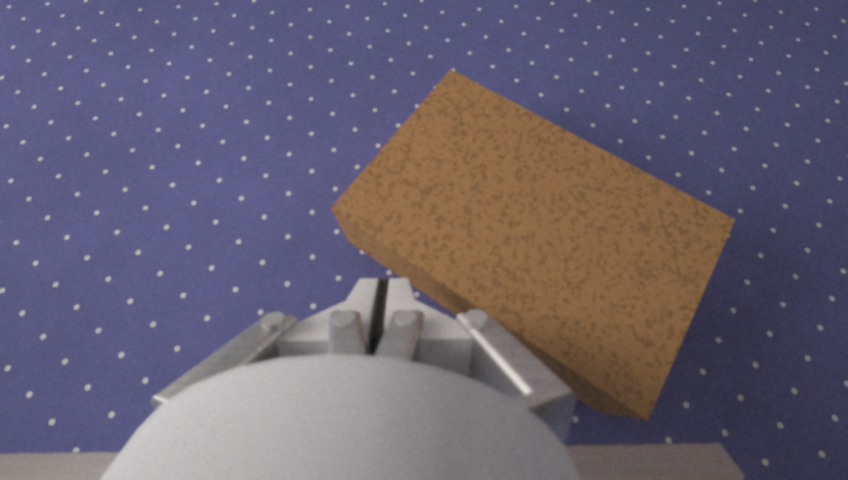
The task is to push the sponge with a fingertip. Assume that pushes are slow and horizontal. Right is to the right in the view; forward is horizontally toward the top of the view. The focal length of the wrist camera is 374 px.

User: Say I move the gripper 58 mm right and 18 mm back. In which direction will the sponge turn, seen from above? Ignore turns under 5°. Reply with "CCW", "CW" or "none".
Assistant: CCW

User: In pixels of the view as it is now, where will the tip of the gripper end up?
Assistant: (607, 376)

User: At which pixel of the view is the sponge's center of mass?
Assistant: (520, 231)
